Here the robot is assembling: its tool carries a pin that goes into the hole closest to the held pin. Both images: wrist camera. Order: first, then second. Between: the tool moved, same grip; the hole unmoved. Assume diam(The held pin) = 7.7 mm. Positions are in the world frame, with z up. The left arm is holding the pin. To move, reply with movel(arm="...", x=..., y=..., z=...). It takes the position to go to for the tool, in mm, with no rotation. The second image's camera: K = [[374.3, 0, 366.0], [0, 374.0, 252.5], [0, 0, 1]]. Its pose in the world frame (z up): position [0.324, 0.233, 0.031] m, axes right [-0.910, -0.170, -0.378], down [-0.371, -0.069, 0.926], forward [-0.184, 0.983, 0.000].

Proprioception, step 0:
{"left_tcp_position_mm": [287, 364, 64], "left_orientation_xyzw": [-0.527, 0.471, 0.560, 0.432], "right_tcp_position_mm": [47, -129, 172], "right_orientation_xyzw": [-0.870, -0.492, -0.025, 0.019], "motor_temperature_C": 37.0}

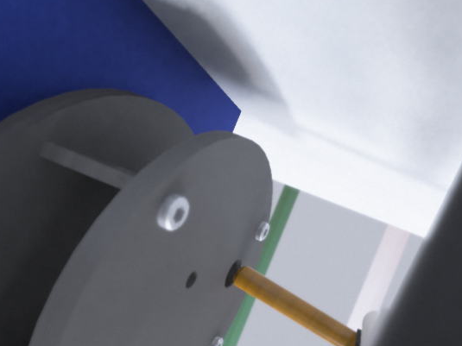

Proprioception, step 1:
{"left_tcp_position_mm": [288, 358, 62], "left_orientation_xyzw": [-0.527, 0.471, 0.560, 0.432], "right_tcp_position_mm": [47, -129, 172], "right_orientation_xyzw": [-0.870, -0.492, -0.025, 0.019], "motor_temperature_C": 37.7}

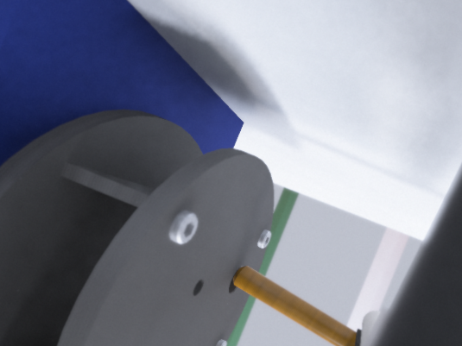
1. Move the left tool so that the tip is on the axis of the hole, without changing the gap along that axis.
movel(arm="left", x=287, y=361, z=65)
